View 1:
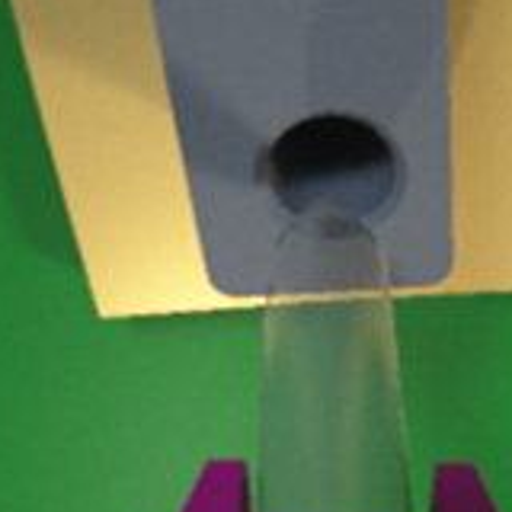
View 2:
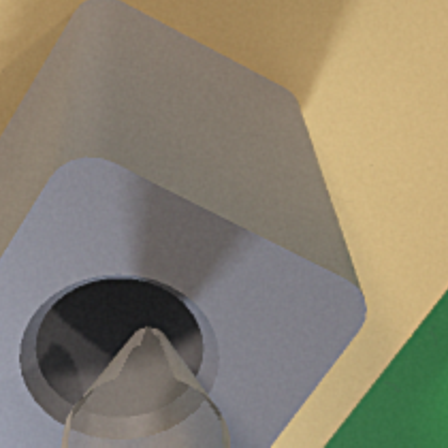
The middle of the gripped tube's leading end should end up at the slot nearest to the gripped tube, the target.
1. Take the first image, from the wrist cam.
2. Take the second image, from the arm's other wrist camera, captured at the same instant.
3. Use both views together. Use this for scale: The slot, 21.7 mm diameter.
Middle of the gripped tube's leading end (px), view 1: (325, 208)
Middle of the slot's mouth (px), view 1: (330, 176)
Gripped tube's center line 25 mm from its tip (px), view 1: (327, 299)
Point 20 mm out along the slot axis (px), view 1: (328, 245)
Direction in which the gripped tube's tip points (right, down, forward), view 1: [-0.04, -0.73, 0.68]
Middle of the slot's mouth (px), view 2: (119, 359)
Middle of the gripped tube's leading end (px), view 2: (149, 343)
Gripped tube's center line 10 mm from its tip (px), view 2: (147, 401)
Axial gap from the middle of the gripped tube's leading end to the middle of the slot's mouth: 1.6 mm
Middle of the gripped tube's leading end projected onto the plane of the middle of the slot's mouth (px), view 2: (149, 334)
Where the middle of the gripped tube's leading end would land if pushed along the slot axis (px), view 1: (325, 203)
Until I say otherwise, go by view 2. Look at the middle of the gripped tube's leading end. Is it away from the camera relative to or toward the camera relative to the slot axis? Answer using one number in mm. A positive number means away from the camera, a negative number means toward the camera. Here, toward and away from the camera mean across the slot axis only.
-3.8
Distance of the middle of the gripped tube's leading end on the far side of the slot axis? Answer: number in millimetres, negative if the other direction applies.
-3.8
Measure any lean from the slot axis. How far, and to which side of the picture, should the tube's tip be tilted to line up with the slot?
2° to the left
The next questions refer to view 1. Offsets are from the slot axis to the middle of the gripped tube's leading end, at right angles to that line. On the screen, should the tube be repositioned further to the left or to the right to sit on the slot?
It should be repositioned further to the right.
